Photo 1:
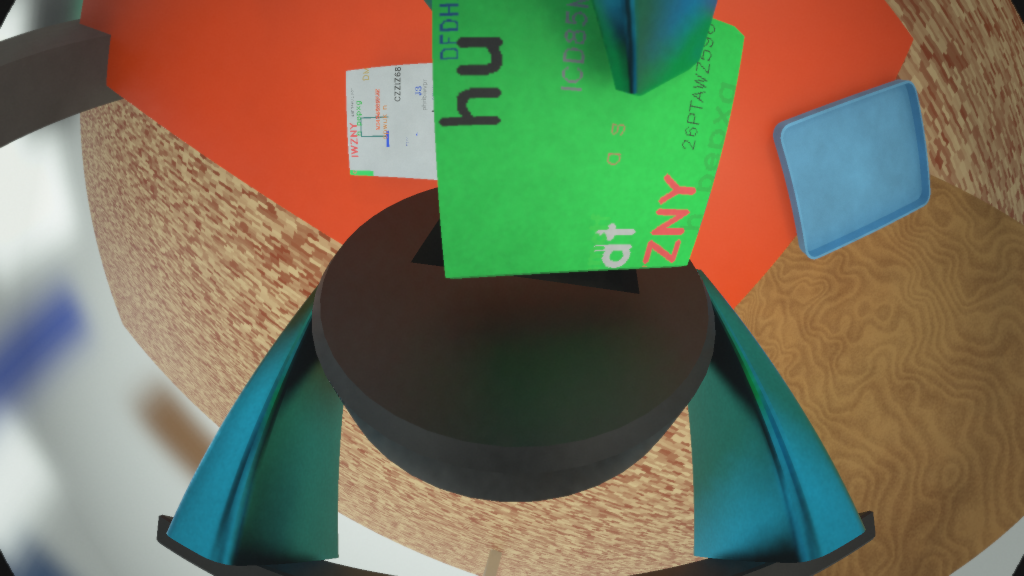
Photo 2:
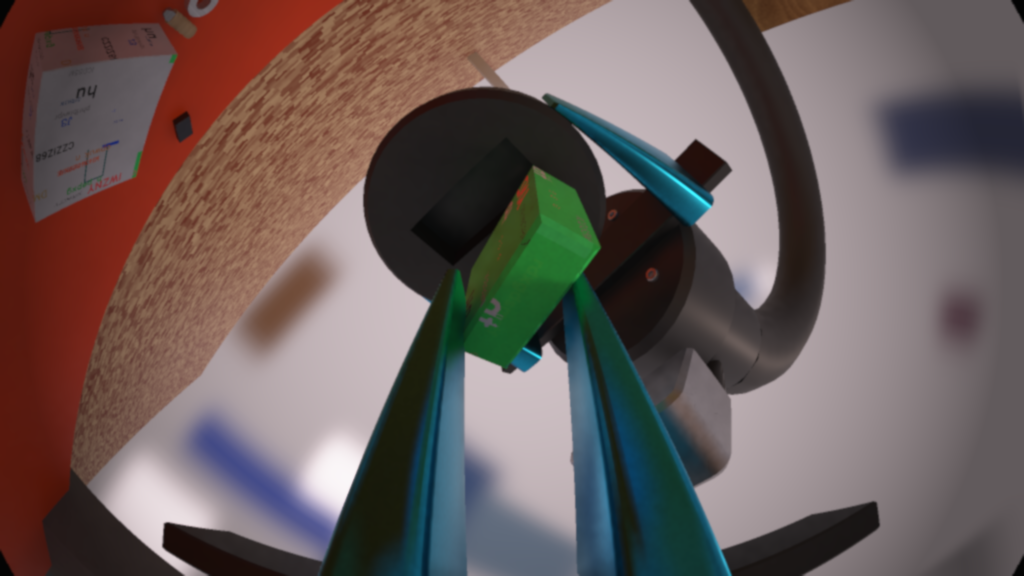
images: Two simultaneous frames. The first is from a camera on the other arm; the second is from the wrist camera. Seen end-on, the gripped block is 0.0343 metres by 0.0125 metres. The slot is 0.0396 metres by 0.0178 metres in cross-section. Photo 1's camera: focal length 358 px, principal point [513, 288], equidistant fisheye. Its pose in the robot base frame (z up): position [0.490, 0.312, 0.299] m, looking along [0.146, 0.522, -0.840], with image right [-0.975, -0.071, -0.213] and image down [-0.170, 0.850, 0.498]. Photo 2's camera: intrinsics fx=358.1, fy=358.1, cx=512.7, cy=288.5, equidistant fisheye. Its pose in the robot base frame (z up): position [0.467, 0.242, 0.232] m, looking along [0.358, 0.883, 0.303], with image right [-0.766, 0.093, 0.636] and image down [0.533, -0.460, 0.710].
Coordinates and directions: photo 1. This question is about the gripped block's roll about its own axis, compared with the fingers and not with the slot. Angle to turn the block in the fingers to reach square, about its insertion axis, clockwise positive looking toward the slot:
-31°
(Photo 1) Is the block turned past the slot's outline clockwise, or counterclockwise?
counterclockwise
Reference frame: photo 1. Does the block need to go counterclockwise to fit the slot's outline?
No
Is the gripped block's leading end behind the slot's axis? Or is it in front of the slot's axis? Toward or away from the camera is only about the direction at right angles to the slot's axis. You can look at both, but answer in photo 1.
In front
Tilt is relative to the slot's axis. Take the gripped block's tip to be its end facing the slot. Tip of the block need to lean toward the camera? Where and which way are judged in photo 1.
No
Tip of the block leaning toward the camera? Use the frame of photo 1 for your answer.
Yes
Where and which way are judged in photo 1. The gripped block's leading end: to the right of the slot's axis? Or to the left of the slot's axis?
Right
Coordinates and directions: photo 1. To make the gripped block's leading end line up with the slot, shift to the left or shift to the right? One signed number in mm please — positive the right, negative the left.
-6.0
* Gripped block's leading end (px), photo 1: [565, 250]
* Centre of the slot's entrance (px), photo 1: [529, 247]
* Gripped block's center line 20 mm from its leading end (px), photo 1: [582, 112]
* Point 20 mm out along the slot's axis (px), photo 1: [536, 142]
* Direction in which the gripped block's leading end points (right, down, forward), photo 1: [-0.03, 0.78, 0.62]
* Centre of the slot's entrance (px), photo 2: [476, 206]
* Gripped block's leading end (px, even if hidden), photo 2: [520, 229]
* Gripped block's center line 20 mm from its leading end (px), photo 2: [520, 266]
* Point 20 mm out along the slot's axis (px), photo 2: [470, 238]
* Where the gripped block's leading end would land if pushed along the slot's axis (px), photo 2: [519, 217]
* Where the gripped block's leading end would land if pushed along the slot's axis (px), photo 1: [559, 291]
